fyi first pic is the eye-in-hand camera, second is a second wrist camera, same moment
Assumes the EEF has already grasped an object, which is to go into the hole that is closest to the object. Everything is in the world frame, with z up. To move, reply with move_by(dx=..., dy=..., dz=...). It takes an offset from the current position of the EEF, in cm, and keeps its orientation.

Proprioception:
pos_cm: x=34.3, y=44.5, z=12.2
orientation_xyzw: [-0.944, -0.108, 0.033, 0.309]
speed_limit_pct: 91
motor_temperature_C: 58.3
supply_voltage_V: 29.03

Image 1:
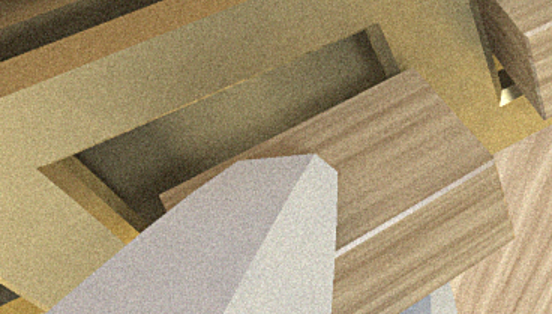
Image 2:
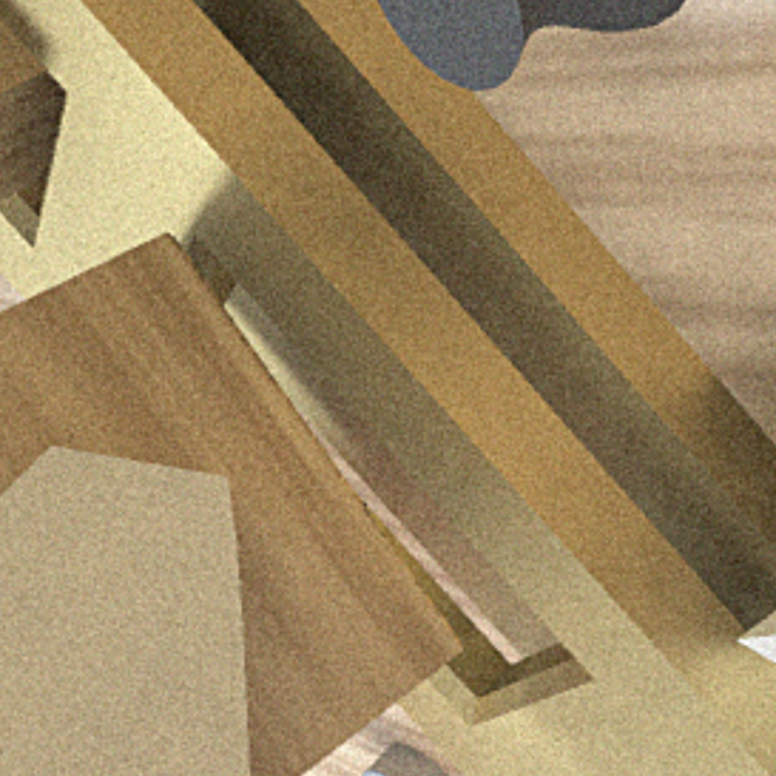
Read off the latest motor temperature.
58.3 C

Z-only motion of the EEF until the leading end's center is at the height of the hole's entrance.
move_by(dx=0.0, dy=0.0, dz=-0.4)

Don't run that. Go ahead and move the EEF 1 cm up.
move_by(dx=0.0, dy=0.0, dz=1.0)
